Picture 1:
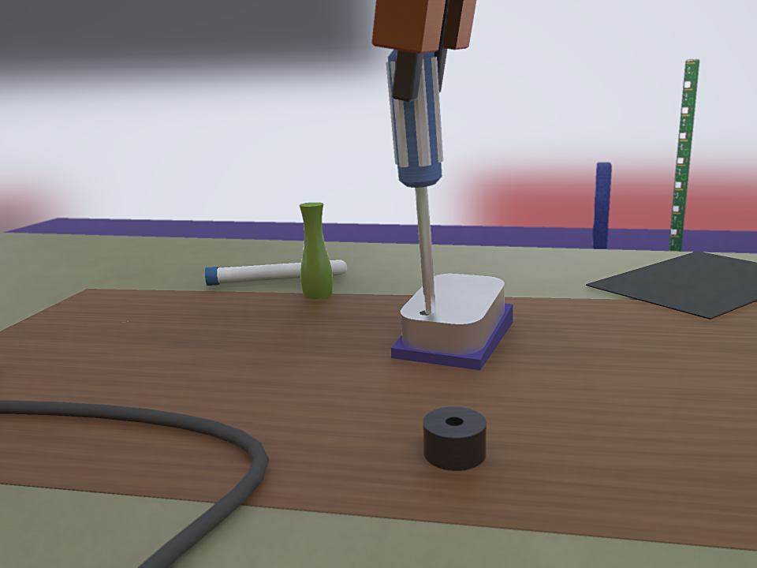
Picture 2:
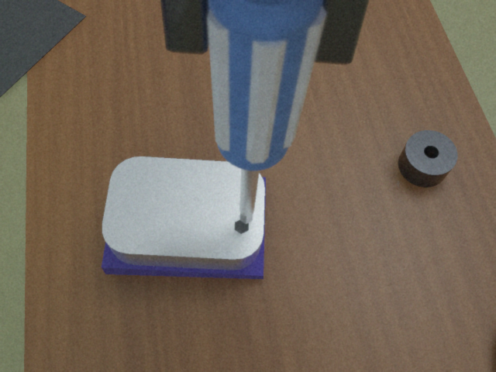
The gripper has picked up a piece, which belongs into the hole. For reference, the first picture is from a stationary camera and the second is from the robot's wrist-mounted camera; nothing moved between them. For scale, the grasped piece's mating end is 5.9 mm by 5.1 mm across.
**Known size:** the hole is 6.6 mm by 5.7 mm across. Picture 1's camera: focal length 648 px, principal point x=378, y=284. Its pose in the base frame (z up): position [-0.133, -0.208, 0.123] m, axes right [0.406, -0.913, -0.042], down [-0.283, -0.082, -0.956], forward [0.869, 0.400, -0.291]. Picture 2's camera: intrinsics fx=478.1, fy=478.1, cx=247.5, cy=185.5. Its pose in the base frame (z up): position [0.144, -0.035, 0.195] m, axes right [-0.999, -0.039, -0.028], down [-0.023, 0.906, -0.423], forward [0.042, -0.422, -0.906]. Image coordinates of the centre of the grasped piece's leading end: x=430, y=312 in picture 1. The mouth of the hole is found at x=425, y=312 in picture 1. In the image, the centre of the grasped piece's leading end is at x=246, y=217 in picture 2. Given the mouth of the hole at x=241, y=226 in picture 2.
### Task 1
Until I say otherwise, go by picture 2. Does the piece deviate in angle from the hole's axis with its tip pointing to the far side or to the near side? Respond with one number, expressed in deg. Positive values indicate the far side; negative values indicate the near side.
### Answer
+2
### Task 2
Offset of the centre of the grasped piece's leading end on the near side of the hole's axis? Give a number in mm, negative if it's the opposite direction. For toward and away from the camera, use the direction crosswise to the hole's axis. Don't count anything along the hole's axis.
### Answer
-3.5
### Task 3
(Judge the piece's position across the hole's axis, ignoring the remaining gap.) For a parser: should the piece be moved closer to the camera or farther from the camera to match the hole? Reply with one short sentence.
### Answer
It should be moved closer to the camera.
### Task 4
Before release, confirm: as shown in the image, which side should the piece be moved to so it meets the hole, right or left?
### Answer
Left
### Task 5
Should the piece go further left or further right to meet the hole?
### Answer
left
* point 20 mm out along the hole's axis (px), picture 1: x=423, y=275
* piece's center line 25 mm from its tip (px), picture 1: x=427, y=264
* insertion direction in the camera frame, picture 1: [0.08, 0.93, 0.36]
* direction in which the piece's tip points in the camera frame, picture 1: [0.10, 0.94, 0.33]
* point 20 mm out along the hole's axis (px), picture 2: x=244, y=207
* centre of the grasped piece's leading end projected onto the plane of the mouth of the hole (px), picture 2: x=246, y=218
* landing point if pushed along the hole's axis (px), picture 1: x=430, y=314
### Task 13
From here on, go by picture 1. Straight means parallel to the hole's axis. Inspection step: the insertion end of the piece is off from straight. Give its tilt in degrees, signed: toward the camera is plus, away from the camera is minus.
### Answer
2°
